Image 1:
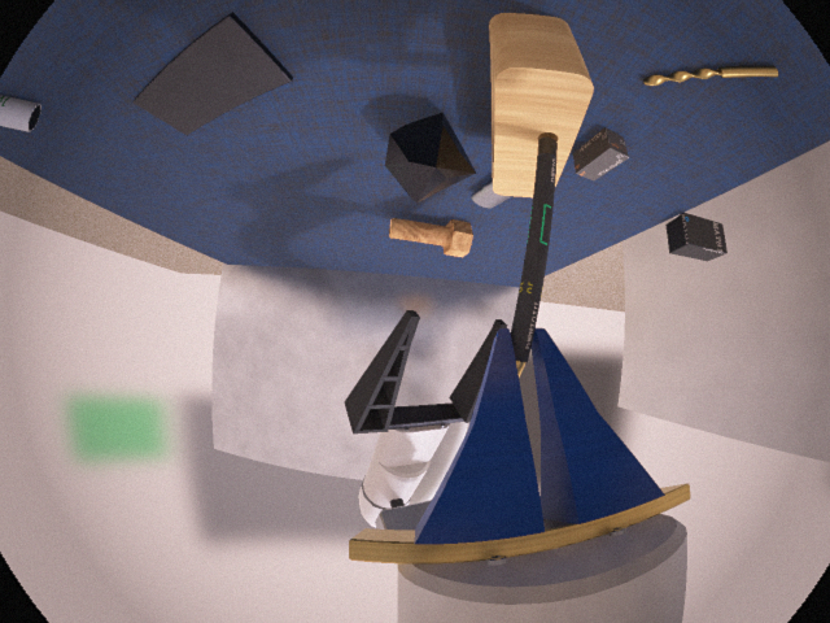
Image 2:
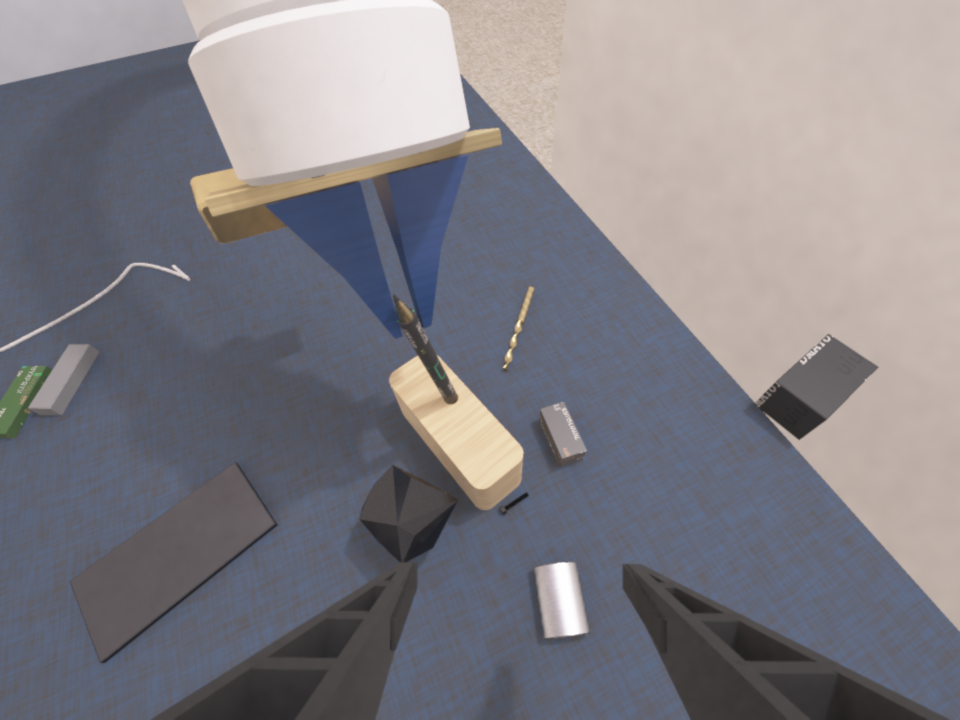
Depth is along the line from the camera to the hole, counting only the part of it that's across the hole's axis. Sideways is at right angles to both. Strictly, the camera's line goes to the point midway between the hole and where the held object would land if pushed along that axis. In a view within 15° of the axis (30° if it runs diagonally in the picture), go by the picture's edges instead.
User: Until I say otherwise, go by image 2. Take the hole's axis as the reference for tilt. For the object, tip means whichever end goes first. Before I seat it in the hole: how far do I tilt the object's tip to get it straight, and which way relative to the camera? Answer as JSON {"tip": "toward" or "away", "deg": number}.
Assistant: {"tip": "toward", "deg": 5}
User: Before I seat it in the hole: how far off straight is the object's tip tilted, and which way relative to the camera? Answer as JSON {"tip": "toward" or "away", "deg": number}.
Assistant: {"tip": "away", "deg": 5}
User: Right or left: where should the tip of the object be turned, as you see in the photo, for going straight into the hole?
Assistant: left
